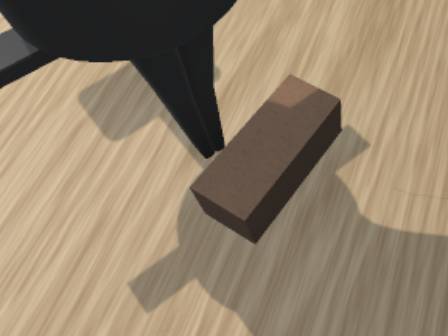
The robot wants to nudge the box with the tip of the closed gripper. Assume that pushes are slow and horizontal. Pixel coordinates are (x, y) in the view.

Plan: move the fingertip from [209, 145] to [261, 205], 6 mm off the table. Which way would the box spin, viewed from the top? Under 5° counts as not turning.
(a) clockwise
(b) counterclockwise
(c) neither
b
